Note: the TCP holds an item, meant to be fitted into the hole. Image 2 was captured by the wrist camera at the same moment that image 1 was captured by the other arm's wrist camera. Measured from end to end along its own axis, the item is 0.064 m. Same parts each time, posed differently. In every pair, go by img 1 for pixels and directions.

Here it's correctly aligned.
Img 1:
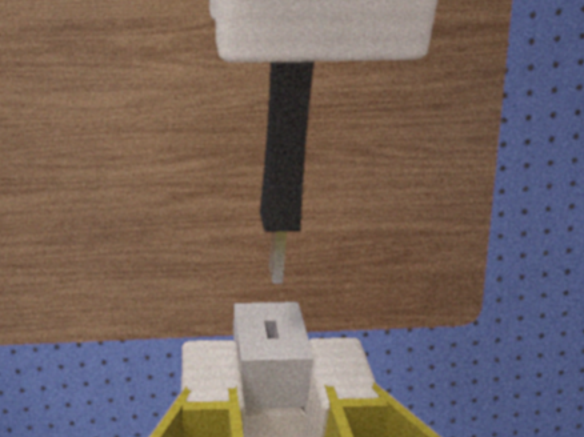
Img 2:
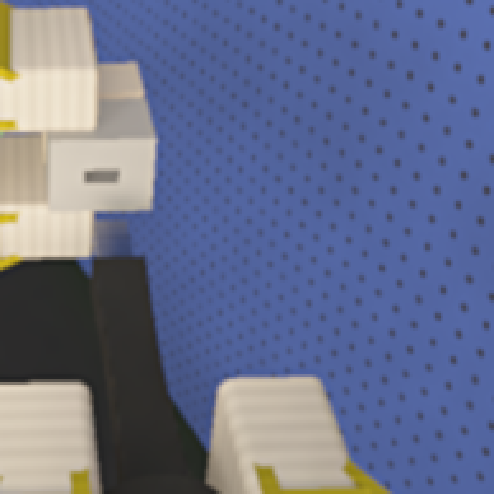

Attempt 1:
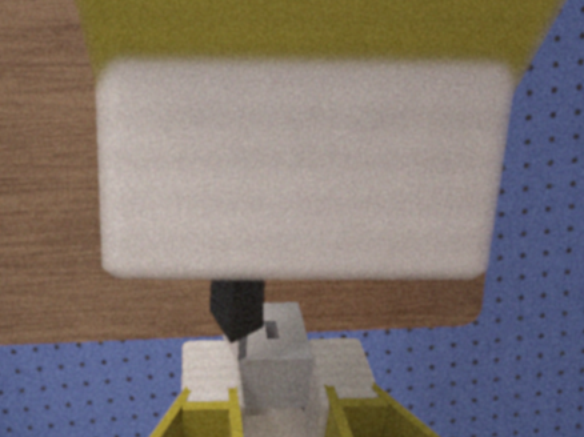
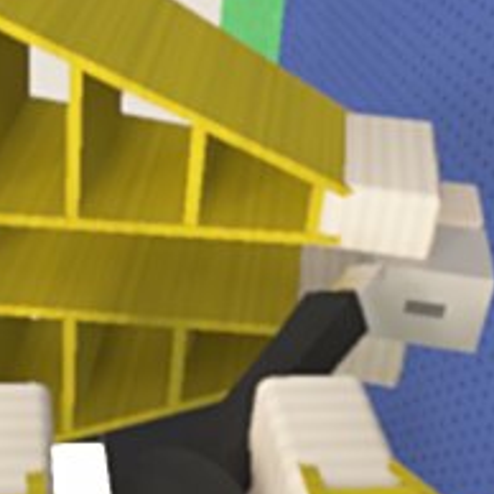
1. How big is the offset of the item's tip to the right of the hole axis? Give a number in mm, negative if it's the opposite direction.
-5.7

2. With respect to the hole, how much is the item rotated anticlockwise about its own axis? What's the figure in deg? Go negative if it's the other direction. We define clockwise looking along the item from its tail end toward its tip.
27

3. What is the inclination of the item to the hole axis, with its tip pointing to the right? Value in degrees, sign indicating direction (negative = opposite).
-1

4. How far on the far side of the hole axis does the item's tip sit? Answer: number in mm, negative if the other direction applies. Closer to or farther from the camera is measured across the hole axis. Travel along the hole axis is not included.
-8.7

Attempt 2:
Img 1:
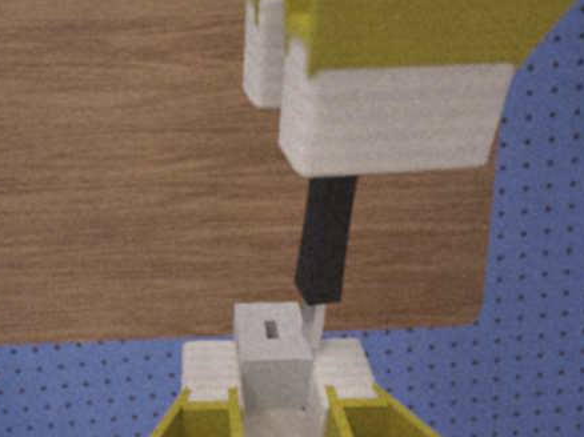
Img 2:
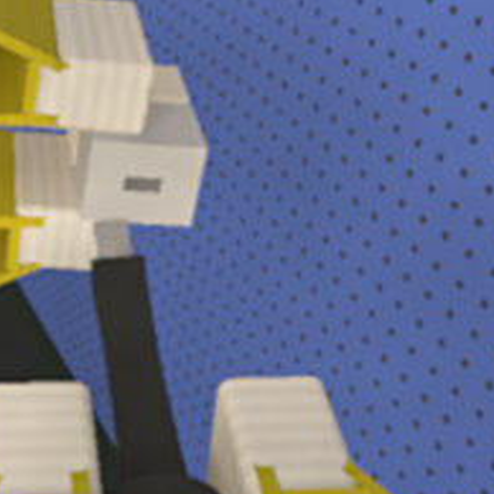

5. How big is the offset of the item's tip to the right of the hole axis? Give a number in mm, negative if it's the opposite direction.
6.4

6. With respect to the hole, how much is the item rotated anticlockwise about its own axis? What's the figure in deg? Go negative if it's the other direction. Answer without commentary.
10

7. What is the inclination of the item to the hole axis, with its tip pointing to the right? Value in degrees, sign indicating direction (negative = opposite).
-1

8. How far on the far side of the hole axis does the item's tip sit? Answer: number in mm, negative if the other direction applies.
-1.9

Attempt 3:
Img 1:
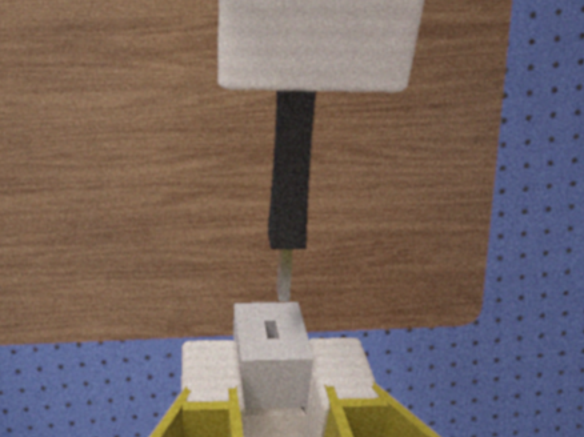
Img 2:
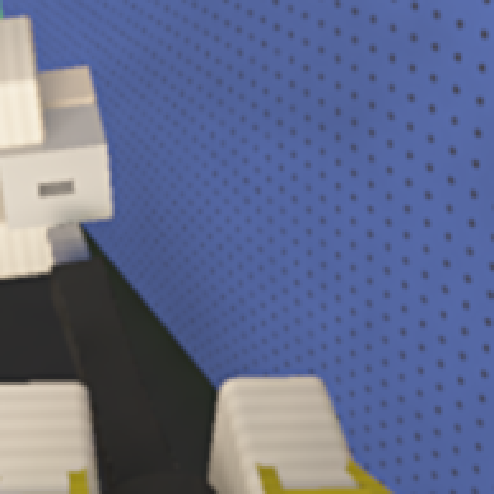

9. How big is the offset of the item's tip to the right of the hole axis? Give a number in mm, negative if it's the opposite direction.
1.4

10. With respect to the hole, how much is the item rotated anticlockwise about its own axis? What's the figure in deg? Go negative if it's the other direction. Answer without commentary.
-2

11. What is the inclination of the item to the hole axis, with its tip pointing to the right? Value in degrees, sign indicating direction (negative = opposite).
1

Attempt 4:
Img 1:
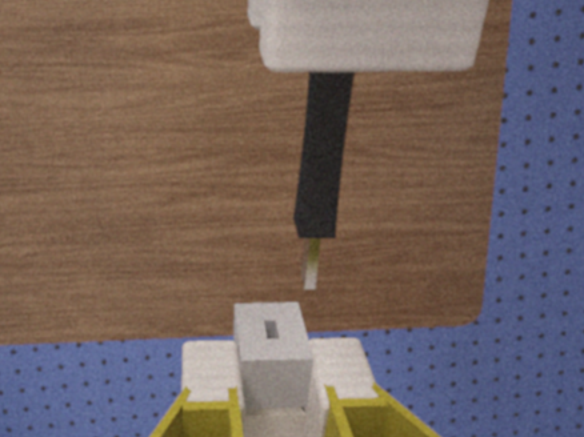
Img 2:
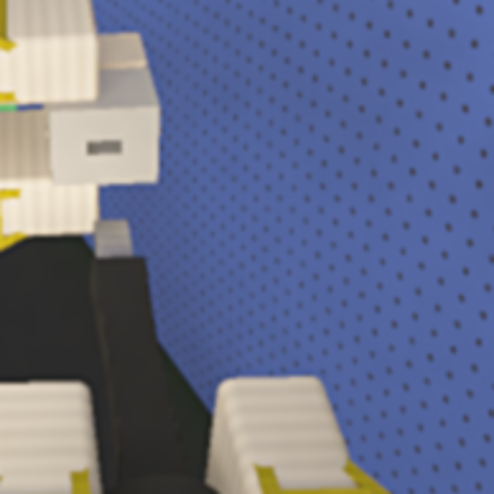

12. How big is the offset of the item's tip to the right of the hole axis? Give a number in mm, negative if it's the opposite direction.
5.1

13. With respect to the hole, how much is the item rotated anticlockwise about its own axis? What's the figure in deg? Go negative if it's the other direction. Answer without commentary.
-2

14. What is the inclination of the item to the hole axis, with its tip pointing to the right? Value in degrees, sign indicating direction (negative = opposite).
0
